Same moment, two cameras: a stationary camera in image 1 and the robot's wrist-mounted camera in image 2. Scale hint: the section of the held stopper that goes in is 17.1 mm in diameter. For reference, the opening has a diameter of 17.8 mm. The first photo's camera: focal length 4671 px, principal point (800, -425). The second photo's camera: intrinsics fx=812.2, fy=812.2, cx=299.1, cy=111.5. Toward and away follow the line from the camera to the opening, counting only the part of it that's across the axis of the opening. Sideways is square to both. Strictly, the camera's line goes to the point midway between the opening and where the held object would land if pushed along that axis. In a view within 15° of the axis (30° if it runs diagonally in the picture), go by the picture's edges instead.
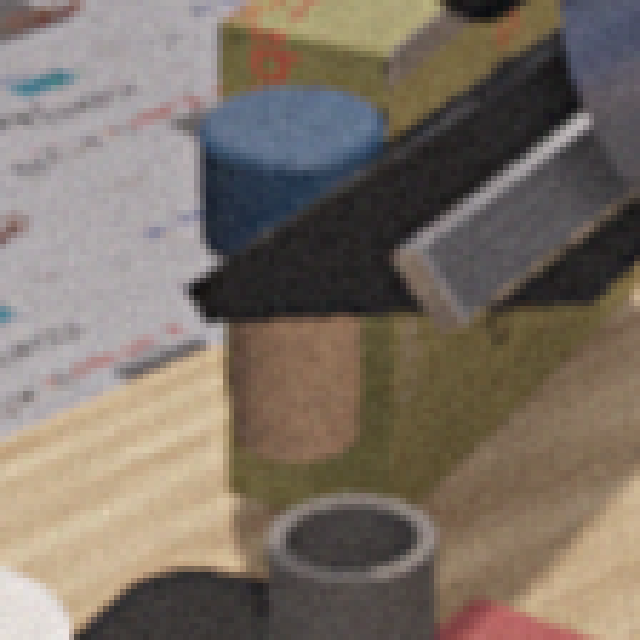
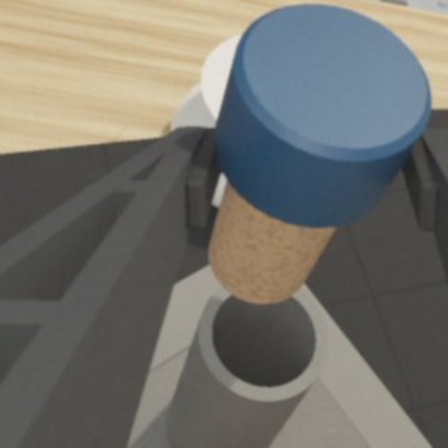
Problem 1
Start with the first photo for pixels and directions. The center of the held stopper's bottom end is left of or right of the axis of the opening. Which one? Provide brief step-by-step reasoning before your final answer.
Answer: Tip at (296, 431), opening at (351, 537)
Gap along the axis ≈ 15.2 mm
Pushed straight in, it lands at (297, 533)
Its miss has a component of 54.6 px left
Scale that way ≈ 7.68 px/mm
Offset = 54.6 / 7.68 = 7.1 mm
Answer: left
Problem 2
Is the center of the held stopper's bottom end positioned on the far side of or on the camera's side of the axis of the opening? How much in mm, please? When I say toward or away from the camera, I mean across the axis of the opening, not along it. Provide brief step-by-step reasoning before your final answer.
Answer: The first photo: tip at (296, 431), opening at (351, 537)
The second photo: tip at (259, 256), opening at (264, 334)
Let g be the gap along the axis, d the offset away from the first photo's camera, and s the offset to the right in the first photo
s ≈ -7.1 mm
In the first photo it looks 13.9 mm out along the axis: 0.87 g + 0.5 d = 13.9
In the second photo it looks 10.1 mm out along the axis: 0.44 g + 0.85 d - 0.29 s = 10.1
Solving: g = 15.0 mm, d = 1.7 mm
Answer: far side, 1.7 mm
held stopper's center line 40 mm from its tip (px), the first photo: (292, 153)
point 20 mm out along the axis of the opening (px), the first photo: (350, 402)
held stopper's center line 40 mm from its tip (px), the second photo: (326, 95)
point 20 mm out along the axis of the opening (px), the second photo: (292, 279)
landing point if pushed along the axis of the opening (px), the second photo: (241, 299)
